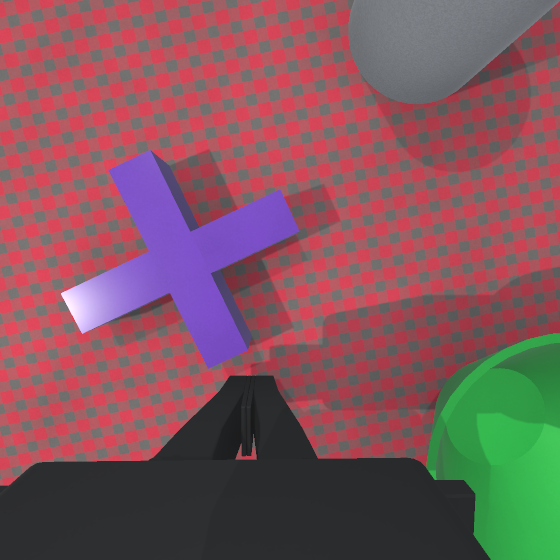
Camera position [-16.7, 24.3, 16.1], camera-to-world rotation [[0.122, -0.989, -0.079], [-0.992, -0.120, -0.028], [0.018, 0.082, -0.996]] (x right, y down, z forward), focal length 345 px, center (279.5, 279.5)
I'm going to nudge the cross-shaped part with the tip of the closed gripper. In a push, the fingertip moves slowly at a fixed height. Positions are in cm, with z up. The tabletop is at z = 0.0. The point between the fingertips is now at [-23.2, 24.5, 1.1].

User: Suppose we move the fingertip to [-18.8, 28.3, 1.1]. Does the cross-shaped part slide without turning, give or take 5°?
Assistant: No.

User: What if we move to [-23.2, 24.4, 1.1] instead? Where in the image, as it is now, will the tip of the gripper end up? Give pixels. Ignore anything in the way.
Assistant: [254, 395]

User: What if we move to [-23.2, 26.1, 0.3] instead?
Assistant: [220, 384]

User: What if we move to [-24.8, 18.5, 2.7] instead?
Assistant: [392, 466]

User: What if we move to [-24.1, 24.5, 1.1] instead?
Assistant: [249, 416]
